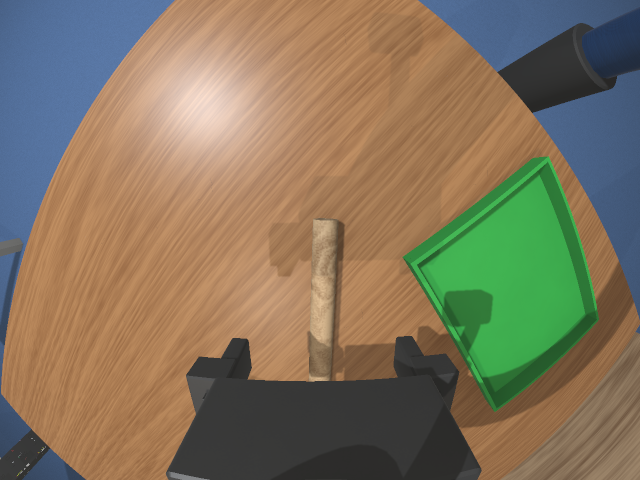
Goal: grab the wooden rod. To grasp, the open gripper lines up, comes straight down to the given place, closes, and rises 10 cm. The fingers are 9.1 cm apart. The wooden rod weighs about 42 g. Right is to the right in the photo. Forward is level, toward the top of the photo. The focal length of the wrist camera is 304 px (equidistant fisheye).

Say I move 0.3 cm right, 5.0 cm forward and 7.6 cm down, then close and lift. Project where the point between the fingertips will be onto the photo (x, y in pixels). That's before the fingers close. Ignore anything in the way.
[325, 252]

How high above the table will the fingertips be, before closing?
1.9 cm

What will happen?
It slips out of the fingers as they lift.
